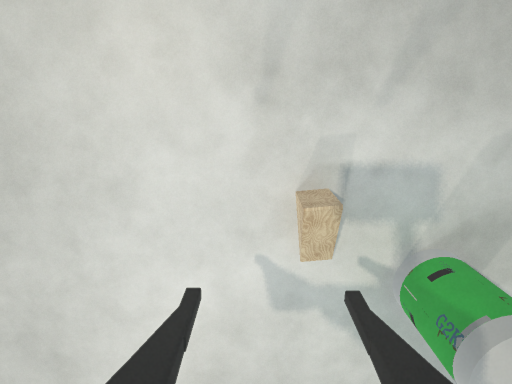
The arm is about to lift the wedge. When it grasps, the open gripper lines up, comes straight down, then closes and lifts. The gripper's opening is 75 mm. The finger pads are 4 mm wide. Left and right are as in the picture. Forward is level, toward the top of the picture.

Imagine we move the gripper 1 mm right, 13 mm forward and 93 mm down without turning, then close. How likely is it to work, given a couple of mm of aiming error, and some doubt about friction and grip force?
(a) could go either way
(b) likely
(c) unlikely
c

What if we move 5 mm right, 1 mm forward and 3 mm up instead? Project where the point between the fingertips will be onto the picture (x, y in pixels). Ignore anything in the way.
(282, 296)

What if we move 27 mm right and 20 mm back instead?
(322, 327)
